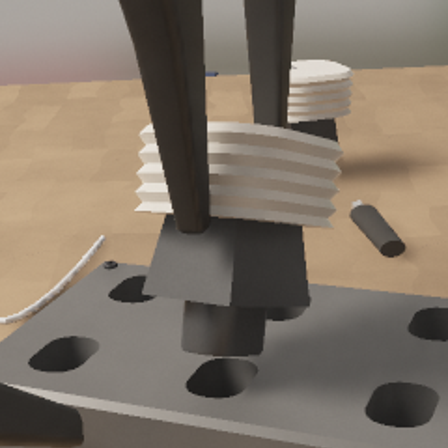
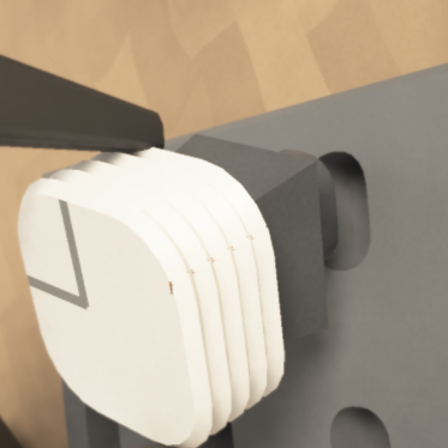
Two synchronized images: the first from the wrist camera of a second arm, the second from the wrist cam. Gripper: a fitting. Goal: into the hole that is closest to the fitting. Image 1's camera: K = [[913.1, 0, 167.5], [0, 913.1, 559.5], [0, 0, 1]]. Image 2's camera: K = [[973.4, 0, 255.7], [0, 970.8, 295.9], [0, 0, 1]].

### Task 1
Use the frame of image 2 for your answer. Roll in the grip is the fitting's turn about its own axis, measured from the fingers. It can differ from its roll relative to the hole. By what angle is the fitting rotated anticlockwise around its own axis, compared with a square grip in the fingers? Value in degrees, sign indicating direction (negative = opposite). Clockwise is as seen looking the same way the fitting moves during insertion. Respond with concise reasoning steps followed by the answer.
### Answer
Across its tip, its midline runs from [301, 151] to [310, 255]
Square in the fingers, that would run from [286, 151] to [324, 257]
So it's rolled about 20° clockwise
Final answer: -20
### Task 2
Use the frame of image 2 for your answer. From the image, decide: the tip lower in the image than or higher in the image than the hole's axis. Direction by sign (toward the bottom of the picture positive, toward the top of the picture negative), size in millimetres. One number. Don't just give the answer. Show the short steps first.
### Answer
Tip at [305, 204], hole at [337, 211]
Gap along the axis ≈ 7.0 mm
Pushed straight in, it lands at [334, 203]
Its miss has a component of 7.9 px toward the top of the picture
Scale that way ≈ 5.83 px/mm
Offset = 7.9 / 5.83 = 1.4 mm
Final answer: -1.4
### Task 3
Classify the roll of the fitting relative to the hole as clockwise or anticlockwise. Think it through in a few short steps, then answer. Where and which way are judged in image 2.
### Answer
Across its tip, its midline runs from [301, 151] to [310, 255]
Matched to the hole, that would run from [286, 151] to [324, 257]
So it's rolled about 20° clockwise
Final answer: Clockwise
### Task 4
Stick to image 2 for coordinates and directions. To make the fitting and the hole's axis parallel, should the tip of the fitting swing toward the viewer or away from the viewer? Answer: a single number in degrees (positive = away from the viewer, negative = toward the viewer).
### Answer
-2
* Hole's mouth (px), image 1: [222, 377]
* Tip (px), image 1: [221, 352]
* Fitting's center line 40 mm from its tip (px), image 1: [240, 159]
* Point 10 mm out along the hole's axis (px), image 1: [221, 336]
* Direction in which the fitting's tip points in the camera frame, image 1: [-0.08, 0.94, 0.33]
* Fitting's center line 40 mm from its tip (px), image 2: [127, 307]
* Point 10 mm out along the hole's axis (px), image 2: [295, 213]
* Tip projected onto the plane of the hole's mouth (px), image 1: [222, 380]
